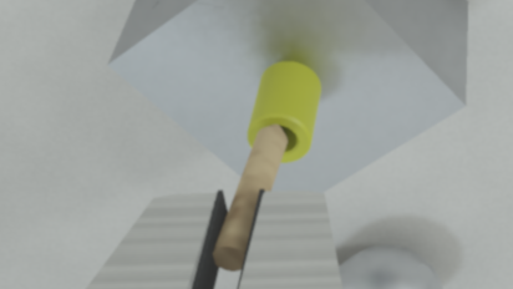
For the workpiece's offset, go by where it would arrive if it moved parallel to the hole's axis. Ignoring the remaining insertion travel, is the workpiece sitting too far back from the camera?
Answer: No.

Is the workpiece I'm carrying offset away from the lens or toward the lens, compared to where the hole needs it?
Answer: It's offset toward the lens.

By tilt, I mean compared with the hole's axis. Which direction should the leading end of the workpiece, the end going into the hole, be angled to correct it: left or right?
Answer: left

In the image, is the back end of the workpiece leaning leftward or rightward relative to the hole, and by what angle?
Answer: Leftward, 4°

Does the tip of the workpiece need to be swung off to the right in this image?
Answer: No.

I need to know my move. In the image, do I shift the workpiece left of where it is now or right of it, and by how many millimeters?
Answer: Right of it, 0.8 mm
